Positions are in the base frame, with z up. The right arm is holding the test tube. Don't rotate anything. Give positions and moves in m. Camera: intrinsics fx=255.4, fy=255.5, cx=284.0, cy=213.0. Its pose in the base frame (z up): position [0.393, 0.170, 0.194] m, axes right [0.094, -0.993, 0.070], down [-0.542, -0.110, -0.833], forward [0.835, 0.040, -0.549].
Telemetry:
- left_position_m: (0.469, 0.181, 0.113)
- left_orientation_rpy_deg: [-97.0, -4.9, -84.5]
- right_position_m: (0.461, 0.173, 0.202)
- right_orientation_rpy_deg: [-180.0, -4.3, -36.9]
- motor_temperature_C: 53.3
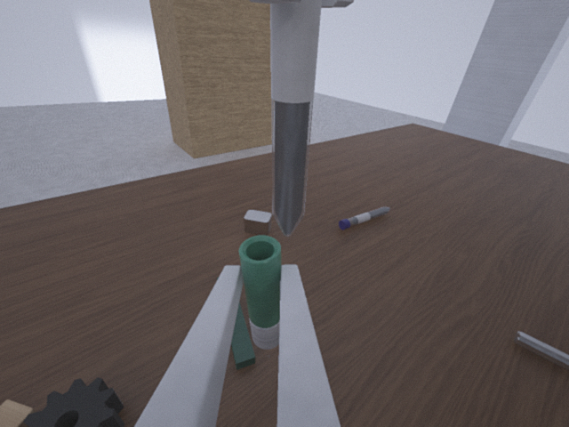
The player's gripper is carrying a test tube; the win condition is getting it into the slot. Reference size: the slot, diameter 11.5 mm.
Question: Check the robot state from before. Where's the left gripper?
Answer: (0.469, 0.181, 0.113)
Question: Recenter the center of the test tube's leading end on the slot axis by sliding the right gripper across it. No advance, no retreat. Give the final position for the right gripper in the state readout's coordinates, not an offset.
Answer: (0.464, 0.184, 0.201)
